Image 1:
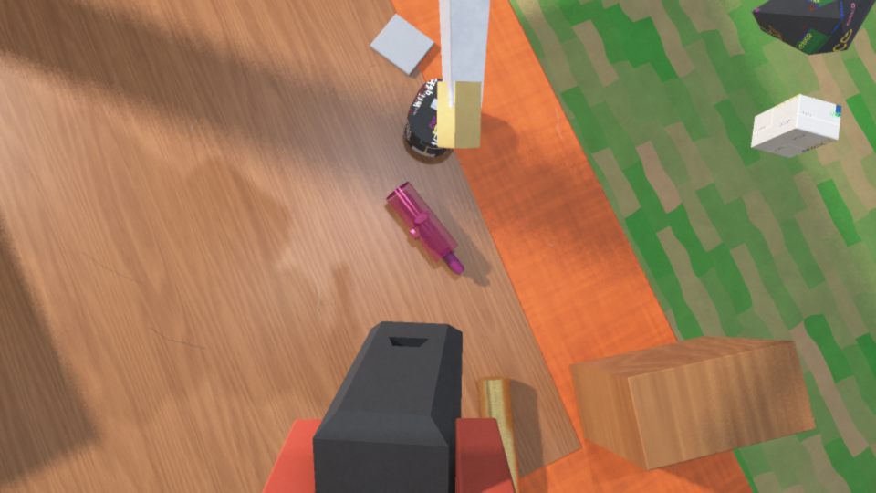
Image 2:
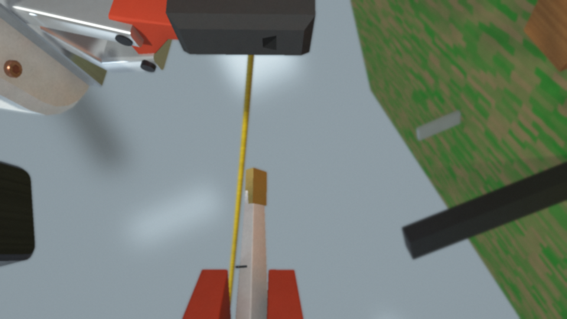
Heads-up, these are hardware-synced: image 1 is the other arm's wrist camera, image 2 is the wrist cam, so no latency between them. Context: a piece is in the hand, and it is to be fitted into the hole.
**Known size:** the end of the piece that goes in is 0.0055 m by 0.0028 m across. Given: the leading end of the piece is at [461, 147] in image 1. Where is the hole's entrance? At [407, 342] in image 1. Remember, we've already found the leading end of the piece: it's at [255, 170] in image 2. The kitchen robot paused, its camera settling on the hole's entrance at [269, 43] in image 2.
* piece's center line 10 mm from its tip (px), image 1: [463, 63]
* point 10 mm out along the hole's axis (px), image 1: [407, 275]
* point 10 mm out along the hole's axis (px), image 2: [269, 83]
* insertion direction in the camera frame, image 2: [0.00, -0.97, 0.24]
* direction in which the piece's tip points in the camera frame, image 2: [0.00, -0.97, 0.24]
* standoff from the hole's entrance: 28 mm
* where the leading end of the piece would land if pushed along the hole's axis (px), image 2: [257, 59]
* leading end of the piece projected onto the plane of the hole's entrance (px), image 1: [458, 353]
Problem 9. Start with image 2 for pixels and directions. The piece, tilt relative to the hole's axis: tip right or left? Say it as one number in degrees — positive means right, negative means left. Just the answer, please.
0
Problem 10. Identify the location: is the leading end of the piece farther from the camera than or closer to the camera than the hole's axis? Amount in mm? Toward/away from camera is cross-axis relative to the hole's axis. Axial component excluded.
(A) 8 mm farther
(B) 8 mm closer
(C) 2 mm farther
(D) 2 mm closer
A
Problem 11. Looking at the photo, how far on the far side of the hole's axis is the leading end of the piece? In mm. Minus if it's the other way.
8
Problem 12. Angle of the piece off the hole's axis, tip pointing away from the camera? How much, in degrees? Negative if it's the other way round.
0
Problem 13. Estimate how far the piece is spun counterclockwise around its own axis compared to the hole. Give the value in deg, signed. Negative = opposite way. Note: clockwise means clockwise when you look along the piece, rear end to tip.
31
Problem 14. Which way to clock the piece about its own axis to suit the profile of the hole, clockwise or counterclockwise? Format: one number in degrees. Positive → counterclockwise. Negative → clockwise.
-31
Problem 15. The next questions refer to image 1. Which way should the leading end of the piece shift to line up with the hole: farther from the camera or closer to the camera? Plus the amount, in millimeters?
4 mm farther
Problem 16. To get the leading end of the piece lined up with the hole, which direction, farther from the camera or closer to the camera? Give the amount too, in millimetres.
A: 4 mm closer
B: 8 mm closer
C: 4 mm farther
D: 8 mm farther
C
